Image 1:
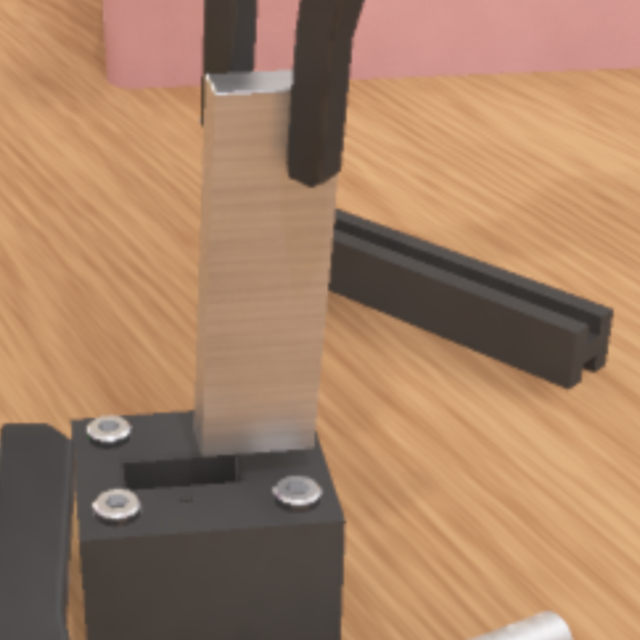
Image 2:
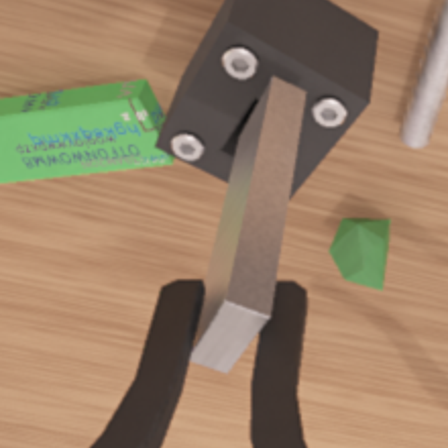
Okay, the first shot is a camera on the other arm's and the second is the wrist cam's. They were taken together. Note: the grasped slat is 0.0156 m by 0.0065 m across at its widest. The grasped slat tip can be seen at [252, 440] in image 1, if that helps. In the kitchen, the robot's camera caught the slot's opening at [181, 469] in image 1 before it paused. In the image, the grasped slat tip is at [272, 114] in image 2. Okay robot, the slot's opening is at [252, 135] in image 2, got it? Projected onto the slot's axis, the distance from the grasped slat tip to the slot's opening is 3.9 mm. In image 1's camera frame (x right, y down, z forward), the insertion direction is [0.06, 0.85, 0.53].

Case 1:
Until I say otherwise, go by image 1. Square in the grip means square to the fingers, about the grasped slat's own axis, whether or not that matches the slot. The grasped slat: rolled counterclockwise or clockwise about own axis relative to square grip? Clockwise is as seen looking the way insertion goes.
clockwise

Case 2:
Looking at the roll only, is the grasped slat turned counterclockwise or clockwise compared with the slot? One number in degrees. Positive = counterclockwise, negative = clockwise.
+4

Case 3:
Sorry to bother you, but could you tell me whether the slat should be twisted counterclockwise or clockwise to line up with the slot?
Clockwise

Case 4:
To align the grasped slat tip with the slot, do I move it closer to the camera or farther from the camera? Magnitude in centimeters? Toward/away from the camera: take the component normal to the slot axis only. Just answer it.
closer, 0.13 cm

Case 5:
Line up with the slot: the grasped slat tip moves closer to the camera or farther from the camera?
closer

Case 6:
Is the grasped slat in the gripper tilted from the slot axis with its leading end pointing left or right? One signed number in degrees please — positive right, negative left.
-3

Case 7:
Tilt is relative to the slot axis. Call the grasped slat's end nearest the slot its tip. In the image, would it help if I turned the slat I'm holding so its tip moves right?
Yes

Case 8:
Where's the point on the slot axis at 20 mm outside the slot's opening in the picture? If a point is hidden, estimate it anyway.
[177, 346]

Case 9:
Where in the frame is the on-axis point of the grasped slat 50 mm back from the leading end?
[273, 98]

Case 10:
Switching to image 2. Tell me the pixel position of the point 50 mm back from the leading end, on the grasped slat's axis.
[228, 327]

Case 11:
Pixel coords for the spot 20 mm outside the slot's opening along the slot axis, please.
[233, 207]

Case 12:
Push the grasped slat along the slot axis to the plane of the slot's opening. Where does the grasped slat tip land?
[275, 101]

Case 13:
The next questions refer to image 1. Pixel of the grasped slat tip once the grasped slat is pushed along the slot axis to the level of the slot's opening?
[252, 463]

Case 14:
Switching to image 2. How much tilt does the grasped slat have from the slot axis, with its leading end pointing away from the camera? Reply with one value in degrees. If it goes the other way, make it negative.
+2

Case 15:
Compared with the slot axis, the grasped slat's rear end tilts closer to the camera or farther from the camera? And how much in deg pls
closer, 2 deg
